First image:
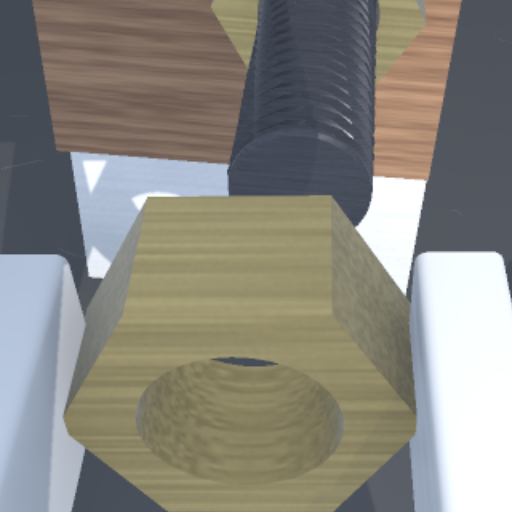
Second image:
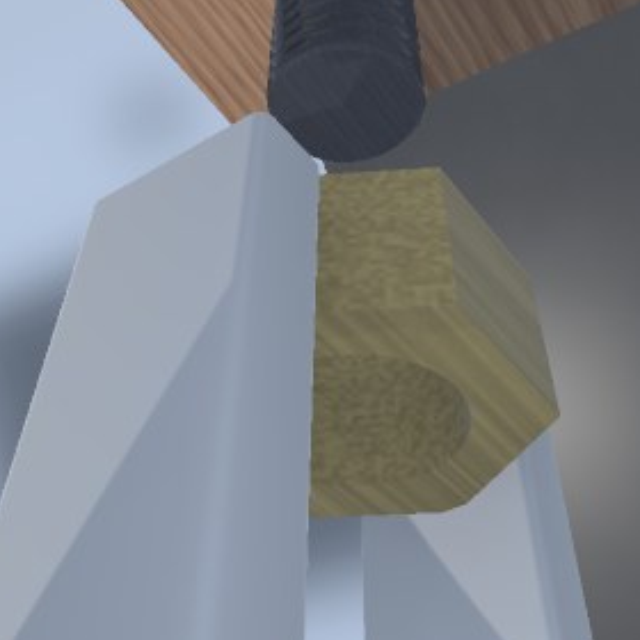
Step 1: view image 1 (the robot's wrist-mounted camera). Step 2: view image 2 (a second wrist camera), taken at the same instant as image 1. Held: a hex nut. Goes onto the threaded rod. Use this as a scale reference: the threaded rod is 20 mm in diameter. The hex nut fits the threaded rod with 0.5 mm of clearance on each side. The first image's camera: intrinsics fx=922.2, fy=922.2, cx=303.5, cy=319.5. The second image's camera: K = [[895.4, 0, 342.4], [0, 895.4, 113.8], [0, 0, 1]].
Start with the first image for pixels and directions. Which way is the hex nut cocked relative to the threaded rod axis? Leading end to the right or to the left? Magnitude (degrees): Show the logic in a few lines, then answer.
Leading end at [249, 305]
10 mm back along its center line: [244, 373]
If it were straight, that would be at [239, 371]
The difference has a component of 4.4 px to the right
At about 9.47 px/mm, that's 4.4 / 9.47 = 0.5 mm
Its rear end leans asin(0.5 / 10) = 3° that way, so its leading end points to the left
=> left, 3 degrees
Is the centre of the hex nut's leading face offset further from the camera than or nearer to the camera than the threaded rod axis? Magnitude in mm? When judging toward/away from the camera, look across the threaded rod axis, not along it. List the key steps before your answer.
The first image: leading end at [249, 305], threaded rod at [299, 194]
The second image: leading end at [354, 283], threaded rod at [345, 109]
Let g be the gap along the axis, d the offset away from the first image's camera, and s the offset to the right in the first image
s ≈ -4.3 mm
In the first image it looks 13.1 mm out along the axis: 0.61 g + 0.79 d + 0.02 s = 13.1
In the second image it looks 18.6 mm out along the axis: 0.65 g - 0.33 d - 0.68 s = 18.6
Solving: g = 23.4 mm, d = -1.4 mm
=> nearer, 1.4 mm
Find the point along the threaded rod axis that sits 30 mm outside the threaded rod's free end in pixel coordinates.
[281, 360]
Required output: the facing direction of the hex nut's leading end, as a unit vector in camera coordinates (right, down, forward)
[0.02, -0.72, 0.69]
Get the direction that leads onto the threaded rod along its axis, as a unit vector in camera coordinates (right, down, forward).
[0.06, -0.71, 0.71]
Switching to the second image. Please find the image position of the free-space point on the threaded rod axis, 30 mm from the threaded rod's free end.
[348, 308]
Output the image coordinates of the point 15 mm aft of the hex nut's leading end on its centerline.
[356, 406]
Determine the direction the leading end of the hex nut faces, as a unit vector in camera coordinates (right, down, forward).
[0.00, -0.61, 0.79]
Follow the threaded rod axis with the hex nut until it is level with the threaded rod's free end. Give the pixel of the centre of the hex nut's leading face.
[351, 135]
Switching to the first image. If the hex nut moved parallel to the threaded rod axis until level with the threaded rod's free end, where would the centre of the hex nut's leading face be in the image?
[268, 181]
